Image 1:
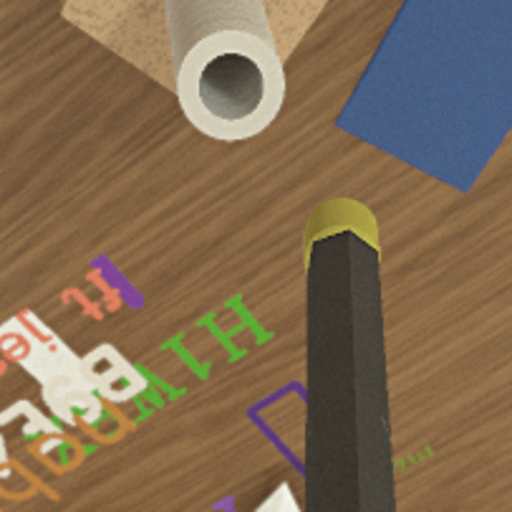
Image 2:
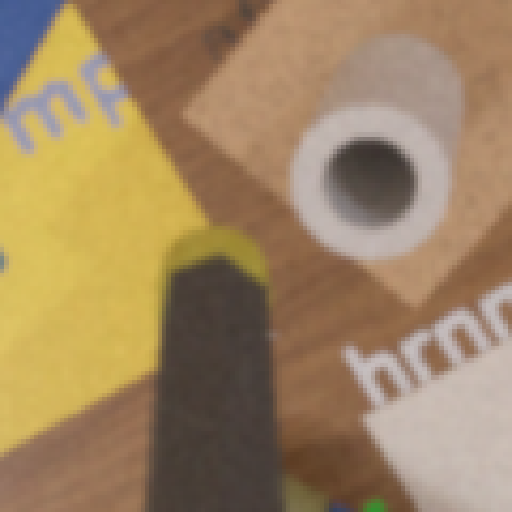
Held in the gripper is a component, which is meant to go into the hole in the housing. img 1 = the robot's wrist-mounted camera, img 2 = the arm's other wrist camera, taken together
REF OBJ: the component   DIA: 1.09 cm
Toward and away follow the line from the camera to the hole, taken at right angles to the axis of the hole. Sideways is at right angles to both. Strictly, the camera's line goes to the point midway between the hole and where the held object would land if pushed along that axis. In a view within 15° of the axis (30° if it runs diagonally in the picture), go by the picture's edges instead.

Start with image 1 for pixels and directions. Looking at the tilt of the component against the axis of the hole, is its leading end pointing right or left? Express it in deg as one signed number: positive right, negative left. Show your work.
Leading end at x=341, y=228
50 mm back along its center line: x=347, y=454
If it were straight, that would be at x=410, y=450
The difference has a component of 62.0 px left
At about 8.42 px/mm, that's 62.0 / 8.42 = 7.4 mm
Its back end leans asin(7.4 / 50) = 9° that way, so its leading end points right
=> 9
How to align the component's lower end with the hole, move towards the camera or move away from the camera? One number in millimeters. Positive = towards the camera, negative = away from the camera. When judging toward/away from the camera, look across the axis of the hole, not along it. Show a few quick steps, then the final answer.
Image 1: leading end at x=341, y=228, hole at x=231, y=87
Image 2: leading end at x=213, y=277, hole at x=370, y=183
Let g be the gap along the axis, d the offset away from image 1's camera, and s the offset to the right in image 1
s ≈ 10.9 mm
In image 1 it looks 21.8 mm out along the axis: 0.41 g + 0.91 d - 0.06 s = 21.8
In image 2 it looks 13.3 mm out along the axis: 0.27 g - 0.84 d + 0.47 s = 13.3
Solving: g = 44.6 mm, d = 4.6 mm
=> 4.6
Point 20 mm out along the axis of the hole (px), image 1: x=244, y=142
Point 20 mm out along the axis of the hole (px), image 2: x=355, y=230
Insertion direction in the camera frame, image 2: [0.14, -0.19, 0.97]
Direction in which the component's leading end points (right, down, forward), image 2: [-0.01, -0.19, 0.98]
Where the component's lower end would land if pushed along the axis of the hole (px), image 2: x=271, y=163
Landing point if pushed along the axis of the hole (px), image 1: x=298, y=93
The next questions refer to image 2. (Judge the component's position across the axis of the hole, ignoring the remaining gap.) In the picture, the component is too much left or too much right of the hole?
Too much left
